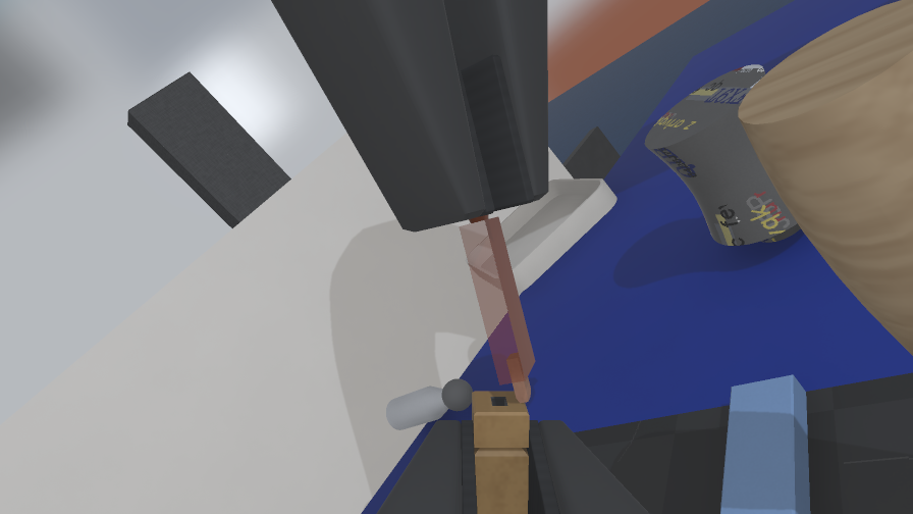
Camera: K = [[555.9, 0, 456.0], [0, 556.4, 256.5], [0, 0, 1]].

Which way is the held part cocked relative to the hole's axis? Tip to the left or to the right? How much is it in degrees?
Right, 15°

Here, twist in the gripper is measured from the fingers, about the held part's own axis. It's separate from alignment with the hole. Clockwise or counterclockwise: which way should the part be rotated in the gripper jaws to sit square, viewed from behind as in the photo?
Clockwise

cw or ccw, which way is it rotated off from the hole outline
cw

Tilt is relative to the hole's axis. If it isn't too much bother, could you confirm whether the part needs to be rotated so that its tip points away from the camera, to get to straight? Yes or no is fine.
Yes

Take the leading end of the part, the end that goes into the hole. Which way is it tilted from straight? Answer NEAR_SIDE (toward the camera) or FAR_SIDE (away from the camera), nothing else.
NEAR_SIDE

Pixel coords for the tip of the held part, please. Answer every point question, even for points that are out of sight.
(525, 399)

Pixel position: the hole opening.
(499, 401)

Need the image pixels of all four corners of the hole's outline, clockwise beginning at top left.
(491, 397), (504, 397), (506, 405), (493, 405)

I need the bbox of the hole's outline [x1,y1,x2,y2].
[491, 397, 506, 405]

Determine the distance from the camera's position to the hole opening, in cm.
9.9 cm

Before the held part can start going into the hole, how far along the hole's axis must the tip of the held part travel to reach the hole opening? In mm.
0.3 mm

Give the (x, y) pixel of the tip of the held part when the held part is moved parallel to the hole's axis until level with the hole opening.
(525, 401)
